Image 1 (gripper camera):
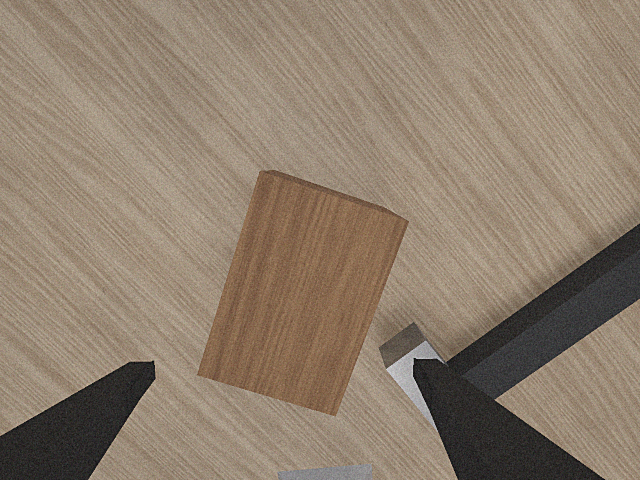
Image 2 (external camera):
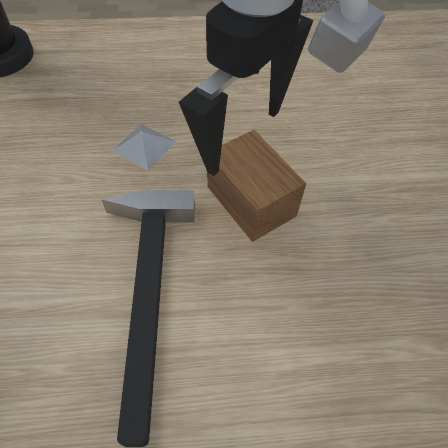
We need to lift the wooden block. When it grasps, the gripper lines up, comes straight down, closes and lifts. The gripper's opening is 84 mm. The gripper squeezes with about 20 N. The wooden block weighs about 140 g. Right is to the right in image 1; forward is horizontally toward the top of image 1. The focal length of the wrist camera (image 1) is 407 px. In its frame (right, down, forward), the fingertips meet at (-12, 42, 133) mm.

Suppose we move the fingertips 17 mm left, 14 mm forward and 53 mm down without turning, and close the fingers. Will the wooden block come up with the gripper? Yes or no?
No
